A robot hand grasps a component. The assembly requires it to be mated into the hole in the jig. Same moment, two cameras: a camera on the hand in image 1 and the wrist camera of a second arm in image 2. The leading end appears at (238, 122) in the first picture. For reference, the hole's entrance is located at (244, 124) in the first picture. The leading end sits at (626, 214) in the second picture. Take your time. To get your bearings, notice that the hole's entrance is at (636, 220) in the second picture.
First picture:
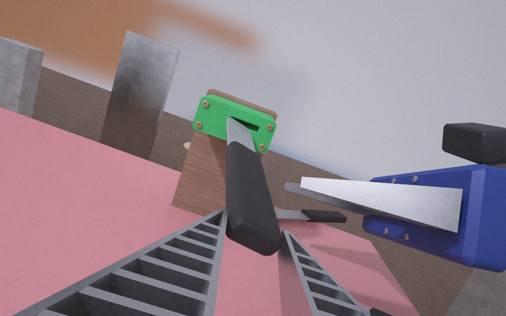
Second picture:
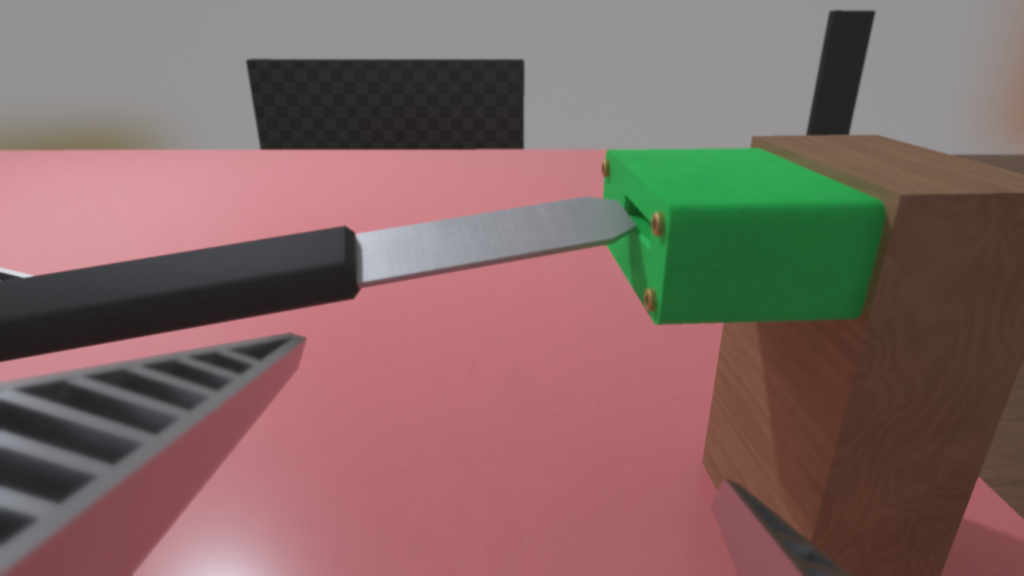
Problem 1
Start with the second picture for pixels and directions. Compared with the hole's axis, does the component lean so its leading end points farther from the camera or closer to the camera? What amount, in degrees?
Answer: Farther, 5 deg
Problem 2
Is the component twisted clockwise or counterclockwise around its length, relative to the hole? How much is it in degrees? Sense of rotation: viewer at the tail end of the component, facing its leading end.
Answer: Clockwise, 14 deg
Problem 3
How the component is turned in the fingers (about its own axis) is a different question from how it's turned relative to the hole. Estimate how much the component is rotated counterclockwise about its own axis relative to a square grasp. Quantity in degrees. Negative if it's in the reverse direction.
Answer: -14
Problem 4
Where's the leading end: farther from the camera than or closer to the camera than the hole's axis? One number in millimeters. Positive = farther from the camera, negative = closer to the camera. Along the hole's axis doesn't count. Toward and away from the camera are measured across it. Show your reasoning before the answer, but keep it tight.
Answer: Leading end at (626, 214), hole at (636, 220)
Gap along the axis ≈ 1.3 mm
Pushed straight in, it lands at (631, 214)
Its miss has a component of 5.4 px farther from the camera
Scale that way ≈ 0.96 px/mm
Offset = 5.4 / 0.96 = 5.6 mm
Answer: 5.6
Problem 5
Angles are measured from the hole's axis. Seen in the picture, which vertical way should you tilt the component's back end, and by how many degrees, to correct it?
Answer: Up, 8°
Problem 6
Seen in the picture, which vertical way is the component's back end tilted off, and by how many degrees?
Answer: Down, 8°
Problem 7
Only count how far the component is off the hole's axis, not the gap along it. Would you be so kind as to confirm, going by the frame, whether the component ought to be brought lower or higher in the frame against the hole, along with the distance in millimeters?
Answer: Lower, 1.7 mm
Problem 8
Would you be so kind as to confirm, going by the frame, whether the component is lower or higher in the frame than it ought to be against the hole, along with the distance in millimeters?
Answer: Higher, 1.7 mm
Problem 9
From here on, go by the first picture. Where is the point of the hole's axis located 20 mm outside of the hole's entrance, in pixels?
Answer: (244, 128)
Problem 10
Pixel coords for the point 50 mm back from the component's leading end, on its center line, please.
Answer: (241, 142)
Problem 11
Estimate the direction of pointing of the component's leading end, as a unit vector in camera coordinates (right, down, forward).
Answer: [-0.08, -0.39, 0.92]
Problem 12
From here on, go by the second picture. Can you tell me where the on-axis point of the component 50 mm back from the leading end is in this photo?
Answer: (445, 244)
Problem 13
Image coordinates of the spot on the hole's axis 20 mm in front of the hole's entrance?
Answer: (561, 221)
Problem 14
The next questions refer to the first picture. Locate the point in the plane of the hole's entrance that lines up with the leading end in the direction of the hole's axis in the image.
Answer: (238, 122)
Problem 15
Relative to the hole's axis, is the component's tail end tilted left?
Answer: No
